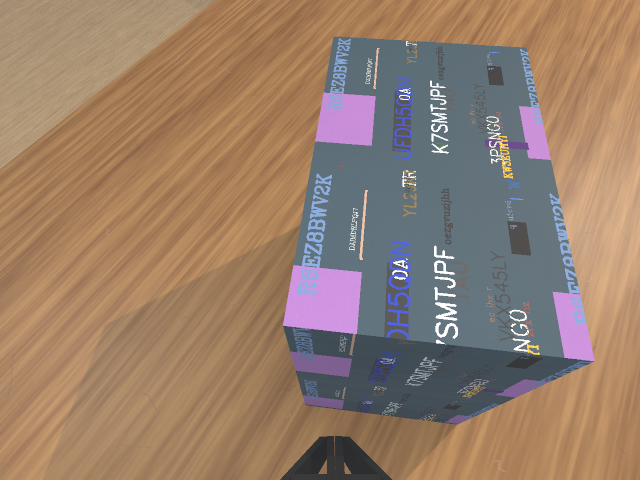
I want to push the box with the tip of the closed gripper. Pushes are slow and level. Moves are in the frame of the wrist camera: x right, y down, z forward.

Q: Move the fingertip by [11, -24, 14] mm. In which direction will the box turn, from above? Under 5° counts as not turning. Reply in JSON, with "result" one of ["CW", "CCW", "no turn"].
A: {"result": "no turn"}

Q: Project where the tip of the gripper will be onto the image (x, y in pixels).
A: [376, 326]

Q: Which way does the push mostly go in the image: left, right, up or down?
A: up

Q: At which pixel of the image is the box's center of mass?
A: [401, 249]

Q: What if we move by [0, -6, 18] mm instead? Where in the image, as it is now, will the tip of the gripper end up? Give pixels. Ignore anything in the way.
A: [332, 391]
